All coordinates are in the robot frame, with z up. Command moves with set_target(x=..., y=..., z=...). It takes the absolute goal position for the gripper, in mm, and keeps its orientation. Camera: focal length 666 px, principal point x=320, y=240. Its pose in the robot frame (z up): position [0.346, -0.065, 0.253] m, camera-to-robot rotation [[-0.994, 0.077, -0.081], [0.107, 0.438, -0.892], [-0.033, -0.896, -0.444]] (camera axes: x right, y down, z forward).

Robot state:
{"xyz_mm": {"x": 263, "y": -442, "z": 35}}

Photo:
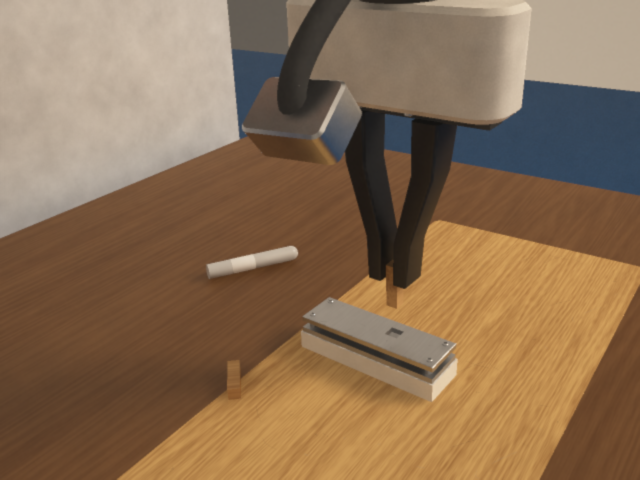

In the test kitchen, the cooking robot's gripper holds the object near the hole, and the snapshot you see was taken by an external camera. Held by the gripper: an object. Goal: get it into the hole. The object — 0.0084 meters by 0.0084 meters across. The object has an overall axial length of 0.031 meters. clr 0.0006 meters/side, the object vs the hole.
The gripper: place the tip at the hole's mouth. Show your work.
Now at {"x": 263, "y": -442, "z": 35}
Move by {"x": 0, "y": 1, "z": -23}
x: 263 + 0 = 263
y: -442 + 1 = -441
z: 35 - 23 = 12
Answer: set_target(x=263, y=-441, z=12)
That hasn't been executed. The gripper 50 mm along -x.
set_target(x=213, y=-442, z=35)
